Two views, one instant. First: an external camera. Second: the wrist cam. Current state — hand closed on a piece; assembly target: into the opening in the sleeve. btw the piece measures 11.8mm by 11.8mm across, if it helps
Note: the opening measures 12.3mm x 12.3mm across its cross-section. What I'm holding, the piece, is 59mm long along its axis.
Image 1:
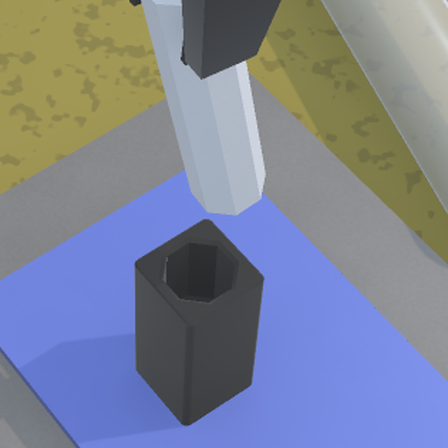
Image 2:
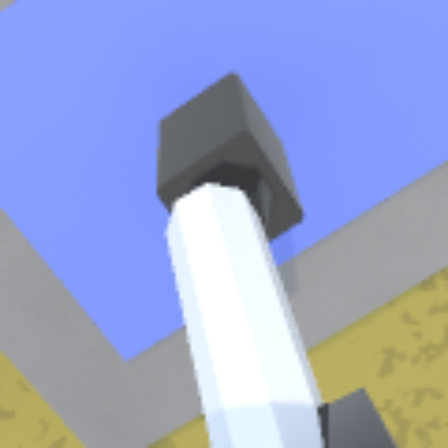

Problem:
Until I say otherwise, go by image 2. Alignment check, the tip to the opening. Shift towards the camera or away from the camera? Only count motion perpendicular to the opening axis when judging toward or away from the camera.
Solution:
away
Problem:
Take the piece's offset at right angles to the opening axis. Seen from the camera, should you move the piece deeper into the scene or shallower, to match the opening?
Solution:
Deeper
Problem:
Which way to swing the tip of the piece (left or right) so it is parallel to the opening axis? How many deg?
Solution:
right, 4.9°
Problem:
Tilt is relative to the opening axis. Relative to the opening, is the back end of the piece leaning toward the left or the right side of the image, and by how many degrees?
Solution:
Toward the right side, 4.9 degrees
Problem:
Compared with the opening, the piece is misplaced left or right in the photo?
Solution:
Left
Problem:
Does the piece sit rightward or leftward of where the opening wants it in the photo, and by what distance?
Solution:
Leftward, 3 mm
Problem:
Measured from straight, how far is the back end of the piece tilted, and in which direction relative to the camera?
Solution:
9.8°, away from the camera
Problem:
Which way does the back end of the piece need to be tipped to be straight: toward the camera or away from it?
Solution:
The back end needs to be tipped toward the camera.
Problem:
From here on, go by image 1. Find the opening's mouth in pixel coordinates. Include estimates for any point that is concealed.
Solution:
[199, 270]
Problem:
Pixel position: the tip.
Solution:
[228, 183]
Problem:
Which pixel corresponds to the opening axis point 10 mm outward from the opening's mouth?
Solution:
[200, 238]
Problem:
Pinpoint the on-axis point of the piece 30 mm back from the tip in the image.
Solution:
[207, 86]
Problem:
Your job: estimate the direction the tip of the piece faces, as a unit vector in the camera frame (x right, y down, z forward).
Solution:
[0.23, 0.45, 0.86]
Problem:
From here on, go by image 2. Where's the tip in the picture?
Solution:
[212, 225]
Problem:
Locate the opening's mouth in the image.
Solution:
[231, 205]
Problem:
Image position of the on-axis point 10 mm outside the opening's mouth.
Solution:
[234, 228]
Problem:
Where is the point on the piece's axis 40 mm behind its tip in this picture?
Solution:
[263, 407]
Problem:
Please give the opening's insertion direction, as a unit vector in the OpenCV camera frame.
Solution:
[-0.05, -0.50, 0.86]
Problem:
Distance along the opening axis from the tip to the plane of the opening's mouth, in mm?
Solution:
21 mm
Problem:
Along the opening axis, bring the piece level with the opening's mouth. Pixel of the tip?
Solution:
[208, 176]
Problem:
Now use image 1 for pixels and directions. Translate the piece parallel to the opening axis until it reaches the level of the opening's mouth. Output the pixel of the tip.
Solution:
[223, 252]
